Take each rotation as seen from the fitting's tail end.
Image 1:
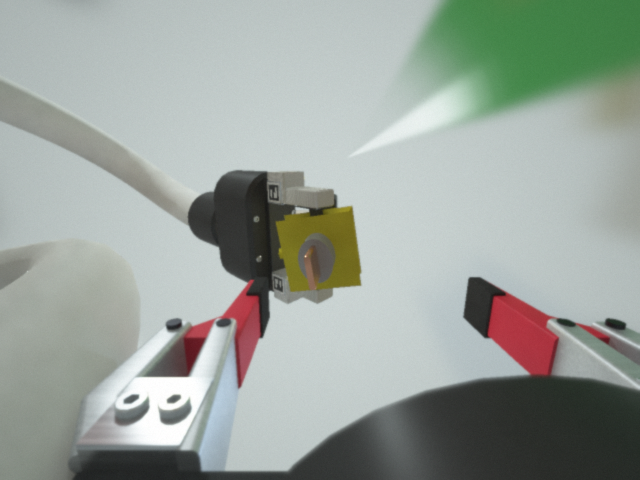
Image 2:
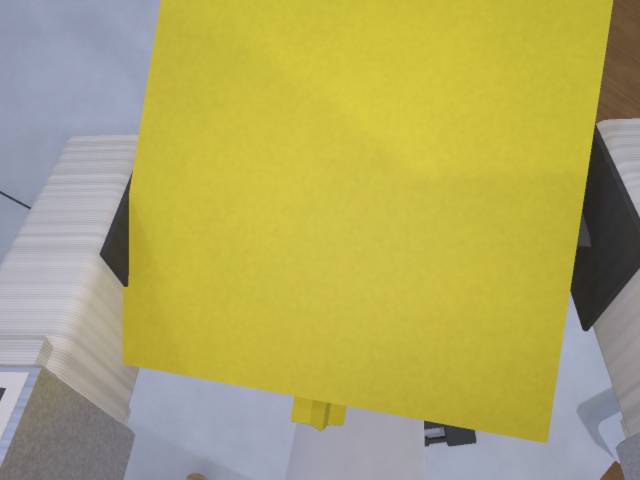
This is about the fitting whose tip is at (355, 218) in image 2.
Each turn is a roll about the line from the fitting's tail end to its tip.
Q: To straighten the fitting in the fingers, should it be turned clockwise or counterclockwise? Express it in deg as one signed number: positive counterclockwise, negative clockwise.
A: 9
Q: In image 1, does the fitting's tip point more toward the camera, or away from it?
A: Toward
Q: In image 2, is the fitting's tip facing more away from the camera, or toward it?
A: Away
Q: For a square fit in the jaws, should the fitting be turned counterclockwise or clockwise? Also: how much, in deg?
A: Counterclockwise, 9°
